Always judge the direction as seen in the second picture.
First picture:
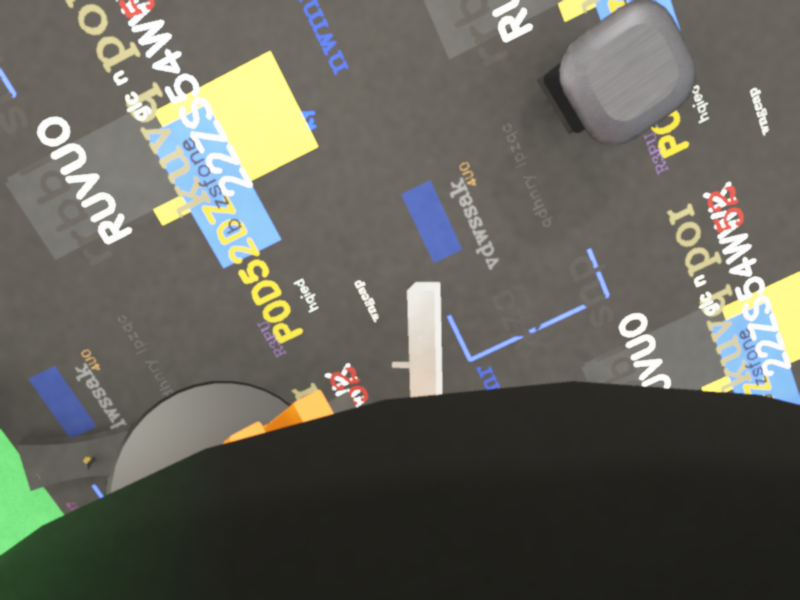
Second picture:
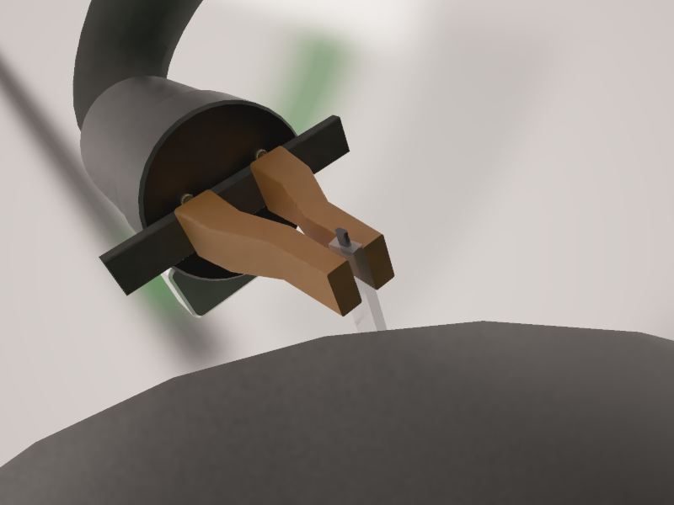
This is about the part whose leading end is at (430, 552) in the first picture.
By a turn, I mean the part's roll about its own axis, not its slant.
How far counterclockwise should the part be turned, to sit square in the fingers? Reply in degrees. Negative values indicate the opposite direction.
-9.5
